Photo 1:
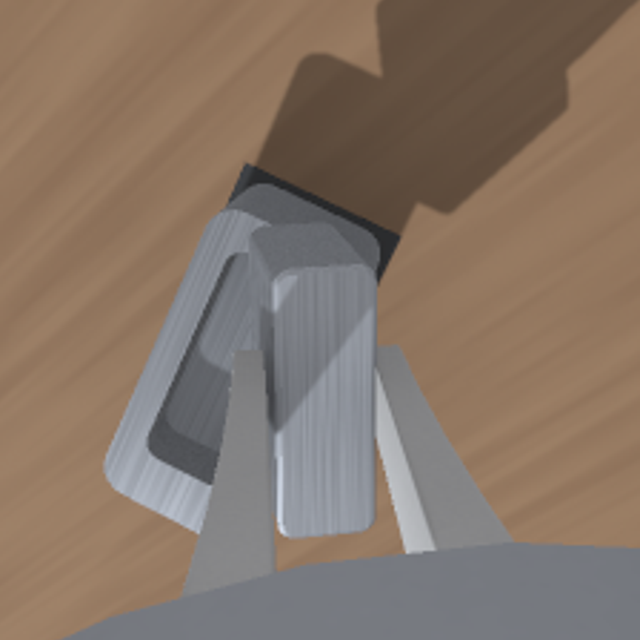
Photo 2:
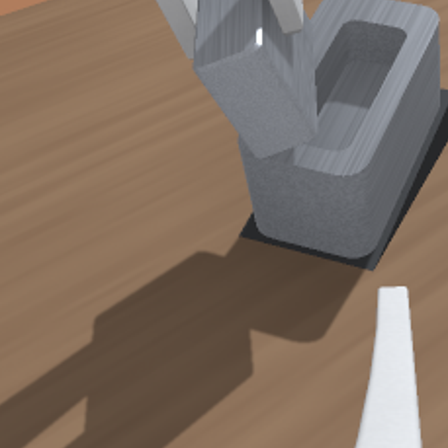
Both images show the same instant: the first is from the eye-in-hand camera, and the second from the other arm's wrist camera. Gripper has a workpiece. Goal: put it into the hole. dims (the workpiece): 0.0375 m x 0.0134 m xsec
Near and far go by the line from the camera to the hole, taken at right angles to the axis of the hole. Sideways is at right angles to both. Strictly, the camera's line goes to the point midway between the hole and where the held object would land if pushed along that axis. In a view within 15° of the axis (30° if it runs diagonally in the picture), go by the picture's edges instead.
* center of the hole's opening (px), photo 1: (227, 371)
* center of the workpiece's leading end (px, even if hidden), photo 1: (294, 343)
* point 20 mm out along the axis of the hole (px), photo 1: (197, 418)
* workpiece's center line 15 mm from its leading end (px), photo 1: (313, 380)
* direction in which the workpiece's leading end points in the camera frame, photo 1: [-0.13, -0.23, 0.97]
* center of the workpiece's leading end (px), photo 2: (285, 87)
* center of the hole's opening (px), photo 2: (346, 81)
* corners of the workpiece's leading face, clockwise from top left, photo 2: (258, 42), (309, 22), (316, 139), (258, 160)
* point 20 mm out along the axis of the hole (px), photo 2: (338, 6)
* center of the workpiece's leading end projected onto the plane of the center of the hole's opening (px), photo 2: (289, 112)
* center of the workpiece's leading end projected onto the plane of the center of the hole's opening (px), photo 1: (300, 329)
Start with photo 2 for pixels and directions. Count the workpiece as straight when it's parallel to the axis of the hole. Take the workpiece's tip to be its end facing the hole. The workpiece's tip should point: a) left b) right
a
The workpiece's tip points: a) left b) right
b
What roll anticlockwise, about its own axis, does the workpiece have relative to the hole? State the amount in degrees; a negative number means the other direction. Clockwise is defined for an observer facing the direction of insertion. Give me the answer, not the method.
25.2
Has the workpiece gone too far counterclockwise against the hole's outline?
Yes
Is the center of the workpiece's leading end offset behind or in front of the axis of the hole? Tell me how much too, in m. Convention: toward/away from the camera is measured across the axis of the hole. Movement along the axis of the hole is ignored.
0.0071 m in front
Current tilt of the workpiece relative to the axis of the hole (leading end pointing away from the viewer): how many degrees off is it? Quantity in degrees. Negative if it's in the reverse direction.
-3.3
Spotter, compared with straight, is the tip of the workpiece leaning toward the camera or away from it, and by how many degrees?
Toward the camera, 3.3°
